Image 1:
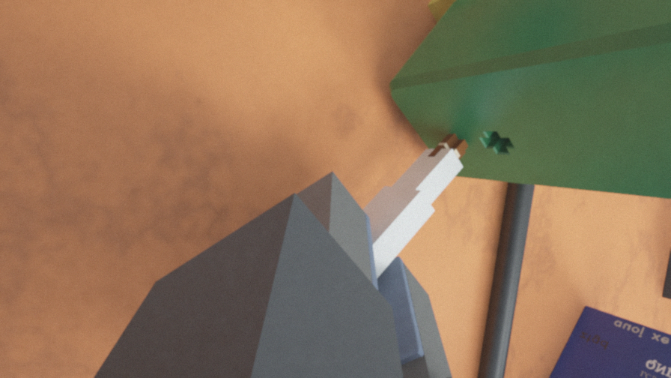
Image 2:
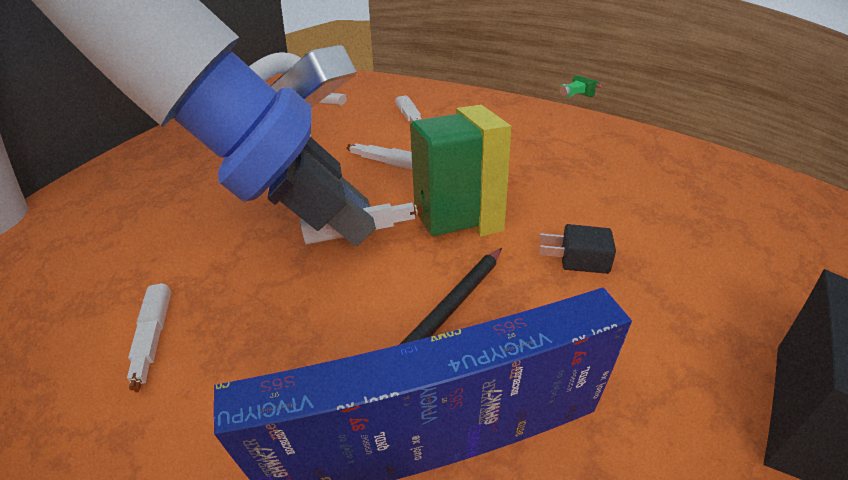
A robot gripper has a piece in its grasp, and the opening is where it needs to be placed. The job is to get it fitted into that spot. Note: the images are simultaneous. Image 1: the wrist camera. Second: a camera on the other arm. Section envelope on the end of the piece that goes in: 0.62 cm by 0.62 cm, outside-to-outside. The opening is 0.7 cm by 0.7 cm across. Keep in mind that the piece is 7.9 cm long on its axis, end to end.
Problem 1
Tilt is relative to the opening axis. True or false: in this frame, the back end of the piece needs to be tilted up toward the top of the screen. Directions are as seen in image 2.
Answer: False

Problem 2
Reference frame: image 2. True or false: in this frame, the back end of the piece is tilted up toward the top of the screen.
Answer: True

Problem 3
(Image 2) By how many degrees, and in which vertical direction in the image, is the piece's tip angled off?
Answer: 2° down

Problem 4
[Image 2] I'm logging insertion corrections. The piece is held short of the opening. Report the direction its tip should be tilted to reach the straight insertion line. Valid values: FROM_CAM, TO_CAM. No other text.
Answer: FROM_CAM

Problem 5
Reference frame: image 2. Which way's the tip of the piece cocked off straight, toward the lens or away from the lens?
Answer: Toward

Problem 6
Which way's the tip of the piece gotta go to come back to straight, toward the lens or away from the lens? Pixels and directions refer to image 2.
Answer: Away

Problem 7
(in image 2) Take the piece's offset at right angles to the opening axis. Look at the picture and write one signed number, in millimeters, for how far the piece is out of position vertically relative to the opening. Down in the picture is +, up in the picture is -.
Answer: +9 mm

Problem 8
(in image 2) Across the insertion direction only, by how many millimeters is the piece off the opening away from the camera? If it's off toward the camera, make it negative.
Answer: +6 mm

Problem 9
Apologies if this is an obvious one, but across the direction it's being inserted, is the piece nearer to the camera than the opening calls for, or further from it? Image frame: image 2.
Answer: further
